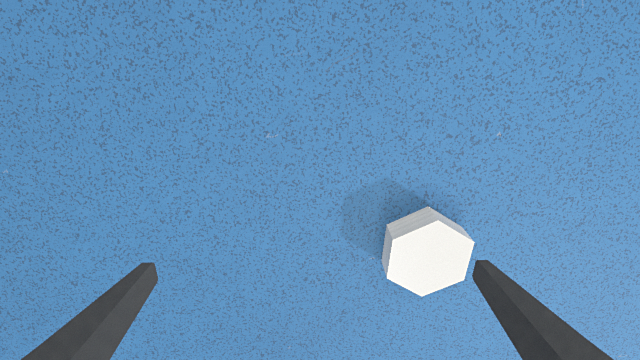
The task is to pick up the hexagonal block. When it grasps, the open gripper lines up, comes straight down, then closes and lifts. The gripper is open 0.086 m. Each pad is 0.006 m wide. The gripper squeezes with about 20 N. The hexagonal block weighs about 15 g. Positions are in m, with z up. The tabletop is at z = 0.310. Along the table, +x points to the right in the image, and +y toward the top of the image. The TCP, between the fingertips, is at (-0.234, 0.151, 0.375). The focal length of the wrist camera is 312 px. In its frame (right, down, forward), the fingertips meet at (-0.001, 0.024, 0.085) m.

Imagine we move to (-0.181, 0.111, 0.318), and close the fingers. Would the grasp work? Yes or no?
Yes

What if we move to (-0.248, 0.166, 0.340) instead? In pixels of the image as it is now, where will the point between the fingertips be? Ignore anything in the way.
(277, 170)

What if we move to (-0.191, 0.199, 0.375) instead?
(517, 86)

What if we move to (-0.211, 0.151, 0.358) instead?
(390, 234)

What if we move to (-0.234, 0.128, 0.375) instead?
(316, 332)

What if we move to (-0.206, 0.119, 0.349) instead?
(389, 290)

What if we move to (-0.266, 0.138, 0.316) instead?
(247, 210)

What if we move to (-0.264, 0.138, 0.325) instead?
(247, 219)
